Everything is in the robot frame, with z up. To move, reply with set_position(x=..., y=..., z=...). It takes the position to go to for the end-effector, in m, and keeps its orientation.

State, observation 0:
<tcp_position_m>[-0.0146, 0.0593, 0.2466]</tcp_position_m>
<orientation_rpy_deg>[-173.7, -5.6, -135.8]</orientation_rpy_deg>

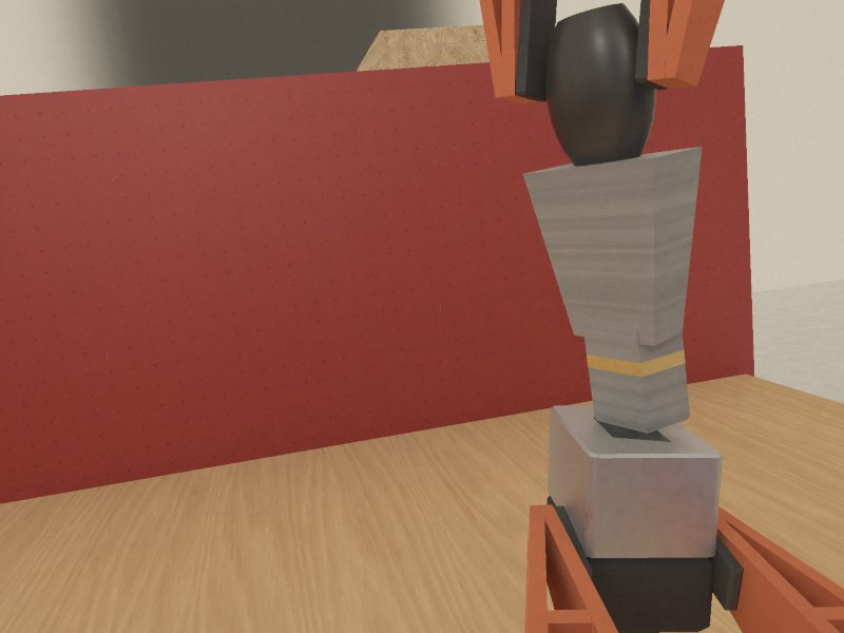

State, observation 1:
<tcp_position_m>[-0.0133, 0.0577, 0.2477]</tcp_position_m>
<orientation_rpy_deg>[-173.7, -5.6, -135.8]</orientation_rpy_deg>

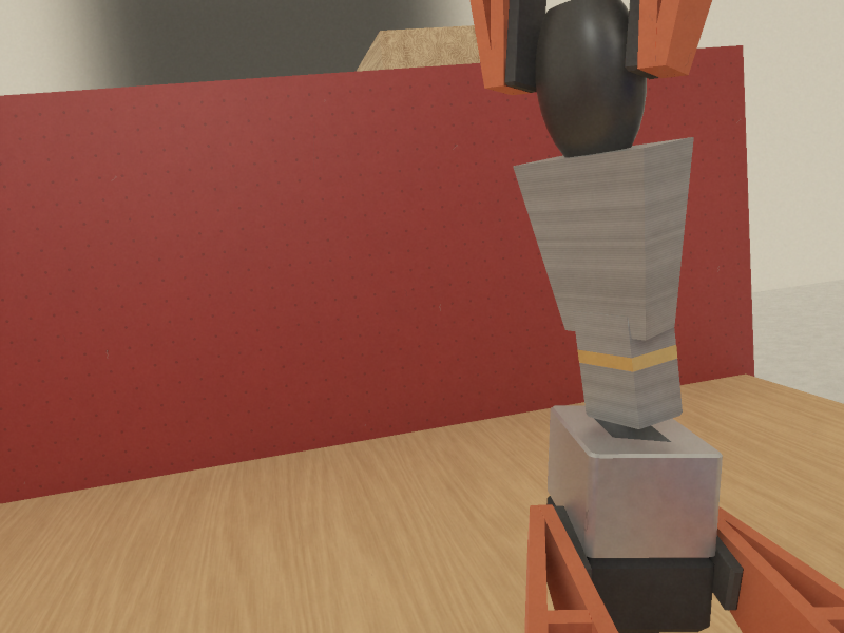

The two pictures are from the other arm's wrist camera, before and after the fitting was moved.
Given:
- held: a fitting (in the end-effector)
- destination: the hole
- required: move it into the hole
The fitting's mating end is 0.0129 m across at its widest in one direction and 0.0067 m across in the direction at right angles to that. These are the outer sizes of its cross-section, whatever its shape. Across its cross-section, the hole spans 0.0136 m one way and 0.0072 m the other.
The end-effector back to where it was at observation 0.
set_position(x=-0.0146, y=0.0593, z=0.2466)

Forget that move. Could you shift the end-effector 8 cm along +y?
set_position(x=-0.0133, y=0.1377, z=0.2477)
